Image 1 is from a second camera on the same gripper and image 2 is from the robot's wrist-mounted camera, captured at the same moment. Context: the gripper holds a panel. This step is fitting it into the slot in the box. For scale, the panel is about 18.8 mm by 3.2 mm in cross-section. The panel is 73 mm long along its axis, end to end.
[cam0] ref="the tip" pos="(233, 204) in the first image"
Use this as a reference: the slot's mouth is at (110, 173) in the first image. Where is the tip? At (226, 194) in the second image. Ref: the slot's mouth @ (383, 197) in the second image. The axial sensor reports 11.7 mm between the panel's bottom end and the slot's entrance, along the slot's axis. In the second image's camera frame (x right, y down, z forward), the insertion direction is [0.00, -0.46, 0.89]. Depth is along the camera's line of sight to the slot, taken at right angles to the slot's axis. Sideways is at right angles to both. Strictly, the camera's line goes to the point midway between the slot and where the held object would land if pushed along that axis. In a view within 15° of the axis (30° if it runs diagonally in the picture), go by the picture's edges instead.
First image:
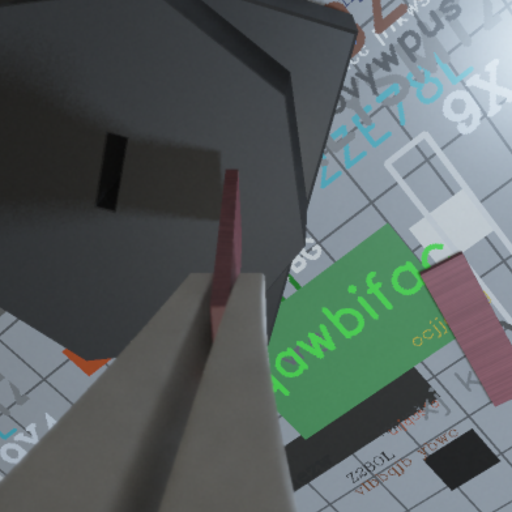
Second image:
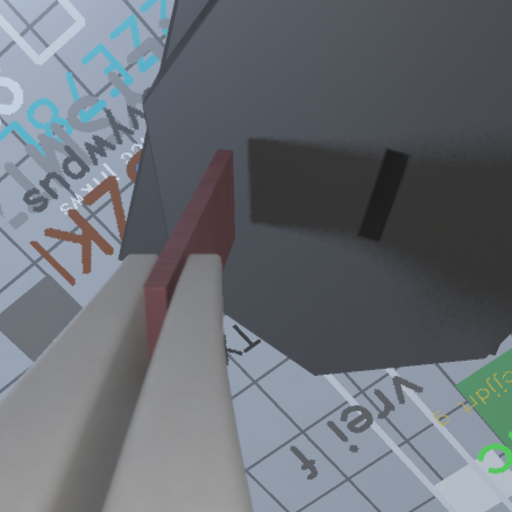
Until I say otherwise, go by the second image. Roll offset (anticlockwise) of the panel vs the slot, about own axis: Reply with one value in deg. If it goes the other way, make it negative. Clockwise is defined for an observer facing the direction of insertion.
16
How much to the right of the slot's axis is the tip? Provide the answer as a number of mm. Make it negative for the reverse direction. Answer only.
-33.2
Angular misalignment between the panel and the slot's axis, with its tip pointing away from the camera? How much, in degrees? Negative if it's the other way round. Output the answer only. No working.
3
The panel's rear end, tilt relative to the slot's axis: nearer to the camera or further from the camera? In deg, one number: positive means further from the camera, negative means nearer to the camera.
-3
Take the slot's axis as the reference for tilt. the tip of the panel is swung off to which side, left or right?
right
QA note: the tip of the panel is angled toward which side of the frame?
Right
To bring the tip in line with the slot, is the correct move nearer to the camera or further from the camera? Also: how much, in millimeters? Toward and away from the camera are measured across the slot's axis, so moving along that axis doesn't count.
6.4 mm further
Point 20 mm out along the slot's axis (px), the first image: (91, 196)
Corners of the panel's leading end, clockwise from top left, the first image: (225, 168), (238, 168), (241, 238), (229, 238)
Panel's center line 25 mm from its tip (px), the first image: (231, 243)
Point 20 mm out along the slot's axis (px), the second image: (392, 231)
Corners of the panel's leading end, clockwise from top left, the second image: (217, 149), (233, 149), (235, 237), (220, 237)
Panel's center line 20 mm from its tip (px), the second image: (212, 226)
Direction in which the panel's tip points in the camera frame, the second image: [0.07, -0.42, 0.91]
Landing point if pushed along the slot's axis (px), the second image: (229, 176)
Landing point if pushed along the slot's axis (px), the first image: (238, 190)
